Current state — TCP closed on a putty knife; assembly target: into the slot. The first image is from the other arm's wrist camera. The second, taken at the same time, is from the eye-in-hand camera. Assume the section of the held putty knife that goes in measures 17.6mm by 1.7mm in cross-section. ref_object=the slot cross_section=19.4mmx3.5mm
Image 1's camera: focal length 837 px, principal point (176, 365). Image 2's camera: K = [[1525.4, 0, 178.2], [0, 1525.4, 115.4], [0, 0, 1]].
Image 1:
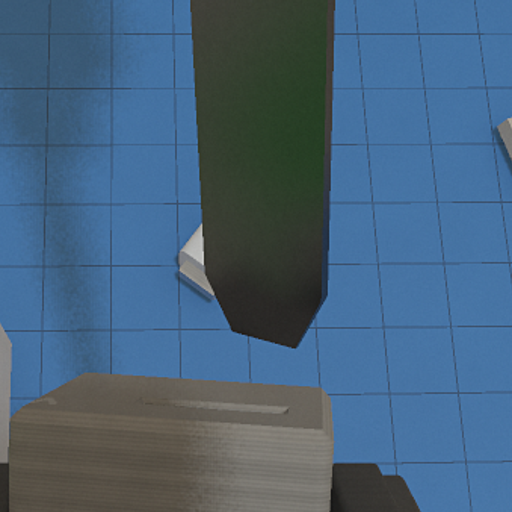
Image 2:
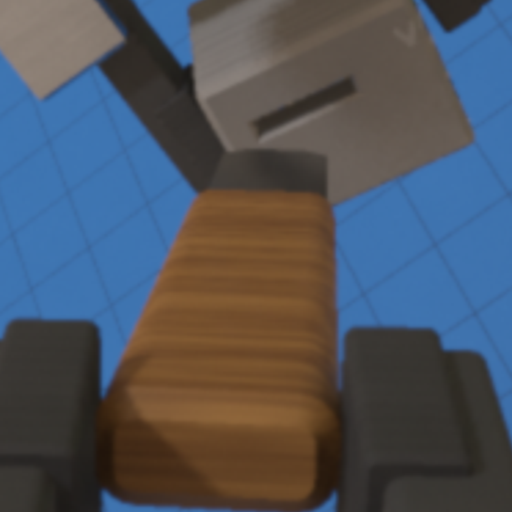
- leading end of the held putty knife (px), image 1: (264, 338)
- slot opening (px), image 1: (211, 405)
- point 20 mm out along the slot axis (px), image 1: (218, 258)
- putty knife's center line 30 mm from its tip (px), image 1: (261, 111)
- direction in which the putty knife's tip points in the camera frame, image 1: [0.07, 0.87, 0.49]
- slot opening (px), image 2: (305, 109)
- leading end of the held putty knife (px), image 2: (276, 151)
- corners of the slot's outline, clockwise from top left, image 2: (252, 124), (350, 78), (358, 94), (260, 139)
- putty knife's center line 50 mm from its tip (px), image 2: (265, 207)
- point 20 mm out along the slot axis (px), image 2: (318, 165)
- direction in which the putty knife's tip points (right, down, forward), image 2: [0.10, -0.14, 0.99]
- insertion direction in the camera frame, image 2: [-0.04, -0.48, 0.88]
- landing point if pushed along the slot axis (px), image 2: (271, 125)
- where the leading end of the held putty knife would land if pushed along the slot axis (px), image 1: (261, 408)

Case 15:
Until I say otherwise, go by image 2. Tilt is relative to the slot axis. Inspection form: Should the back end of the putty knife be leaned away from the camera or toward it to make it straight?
The back end should be leaned 22° away from the camera.

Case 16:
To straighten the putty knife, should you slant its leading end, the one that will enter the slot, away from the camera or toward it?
toward

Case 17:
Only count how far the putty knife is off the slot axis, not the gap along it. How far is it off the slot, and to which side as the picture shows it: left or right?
6.5 mm to the left

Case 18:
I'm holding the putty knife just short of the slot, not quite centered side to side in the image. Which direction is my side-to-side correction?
Rightward.

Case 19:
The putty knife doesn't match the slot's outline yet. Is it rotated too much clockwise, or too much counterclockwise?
It's rotated too much clockwise.

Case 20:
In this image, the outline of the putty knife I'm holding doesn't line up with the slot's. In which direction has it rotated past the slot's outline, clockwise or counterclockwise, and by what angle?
Clockwise, 28°.

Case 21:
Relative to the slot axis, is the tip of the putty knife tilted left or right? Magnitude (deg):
right, 3°

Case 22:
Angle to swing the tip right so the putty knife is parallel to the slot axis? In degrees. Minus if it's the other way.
-3

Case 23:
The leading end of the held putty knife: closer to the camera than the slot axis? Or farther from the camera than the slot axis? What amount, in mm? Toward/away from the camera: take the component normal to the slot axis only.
farther, 1.8 mm

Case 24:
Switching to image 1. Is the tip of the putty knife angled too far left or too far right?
Too far right

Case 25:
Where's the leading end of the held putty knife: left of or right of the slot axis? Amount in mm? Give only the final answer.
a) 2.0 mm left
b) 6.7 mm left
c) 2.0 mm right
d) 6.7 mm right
d

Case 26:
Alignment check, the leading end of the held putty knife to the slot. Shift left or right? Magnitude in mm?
left, 6.7 mm
